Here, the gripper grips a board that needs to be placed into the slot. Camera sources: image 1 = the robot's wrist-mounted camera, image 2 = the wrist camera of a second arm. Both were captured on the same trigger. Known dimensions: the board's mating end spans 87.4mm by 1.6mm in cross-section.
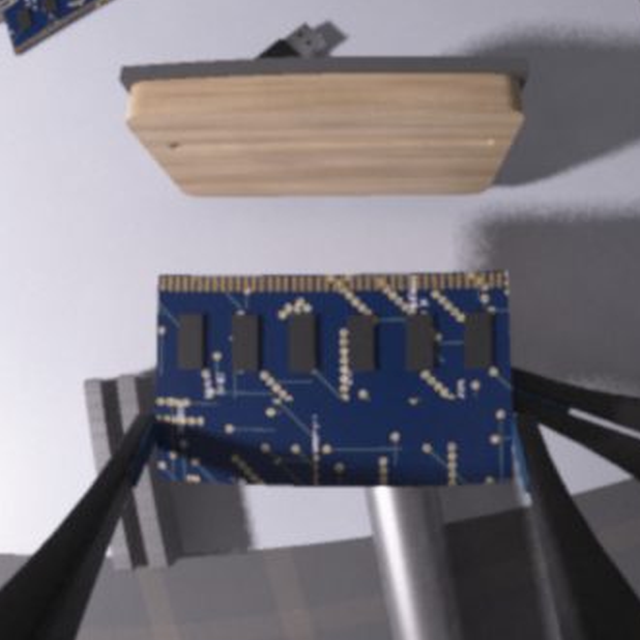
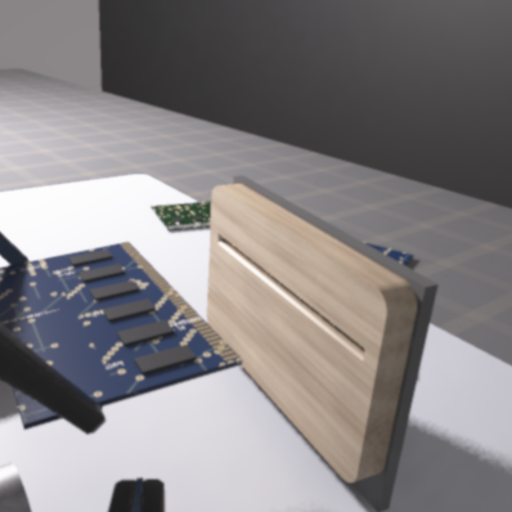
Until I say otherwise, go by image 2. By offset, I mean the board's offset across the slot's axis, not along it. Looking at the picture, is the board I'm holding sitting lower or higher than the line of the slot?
higher
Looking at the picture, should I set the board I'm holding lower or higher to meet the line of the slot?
lower
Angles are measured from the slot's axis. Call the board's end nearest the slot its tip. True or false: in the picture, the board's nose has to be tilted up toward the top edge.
False
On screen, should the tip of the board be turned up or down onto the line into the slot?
down
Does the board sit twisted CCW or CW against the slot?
It sits twisted 2° CCW.
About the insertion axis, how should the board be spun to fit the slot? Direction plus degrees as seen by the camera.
CW 2°
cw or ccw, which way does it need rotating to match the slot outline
cw
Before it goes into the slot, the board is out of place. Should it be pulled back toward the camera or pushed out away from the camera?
Pushed out
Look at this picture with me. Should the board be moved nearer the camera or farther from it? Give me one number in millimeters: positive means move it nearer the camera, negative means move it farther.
-3.3 mm
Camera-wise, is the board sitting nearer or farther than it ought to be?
nearer
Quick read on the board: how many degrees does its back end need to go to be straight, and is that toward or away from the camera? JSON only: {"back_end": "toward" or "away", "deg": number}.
{"back_end": "toward", "deg": 2}
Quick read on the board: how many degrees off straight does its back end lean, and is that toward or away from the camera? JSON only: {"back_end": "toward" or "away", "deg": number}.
{"back_end": "away", "deg": 2}
